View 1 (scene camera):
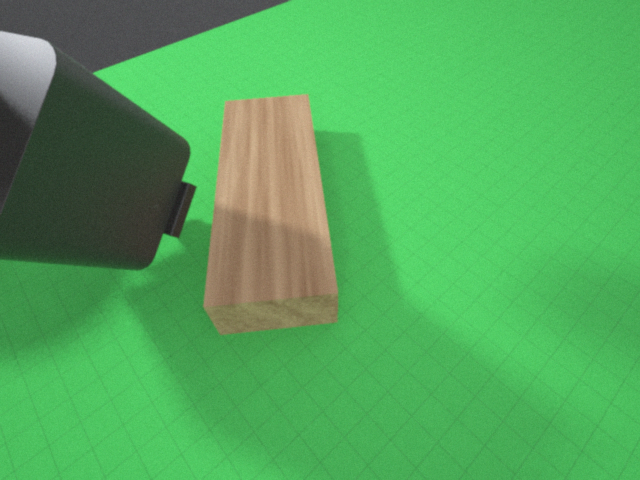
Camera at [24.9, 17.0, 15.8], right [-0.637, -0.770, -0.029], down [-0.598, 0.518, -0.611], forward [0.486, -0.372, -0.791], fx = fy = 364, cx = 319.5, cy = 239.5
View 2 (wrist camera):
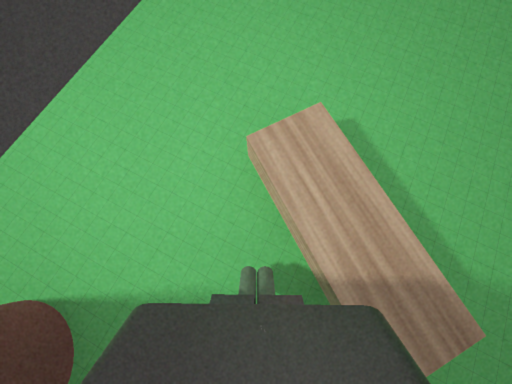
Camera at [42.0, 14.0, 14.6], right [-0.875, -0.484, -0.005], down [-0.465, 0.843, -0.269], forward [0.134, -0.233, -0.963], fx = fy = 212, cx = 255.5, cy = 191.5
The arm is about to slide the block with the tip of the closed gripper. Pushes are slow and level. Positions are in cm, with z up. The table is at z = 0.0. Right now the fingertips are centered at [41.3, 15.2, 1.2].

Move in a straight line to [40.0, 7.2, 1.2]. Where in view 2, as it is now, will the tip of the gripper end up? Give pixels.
[331, 173]

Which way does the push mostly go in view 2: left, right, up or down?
up

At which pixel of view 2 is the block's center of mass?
[341, 226]

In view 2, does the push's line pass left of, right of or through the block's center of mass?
Left of it

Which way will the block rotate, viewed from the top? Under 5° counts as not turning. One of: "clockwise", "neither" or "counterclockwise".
clockwise
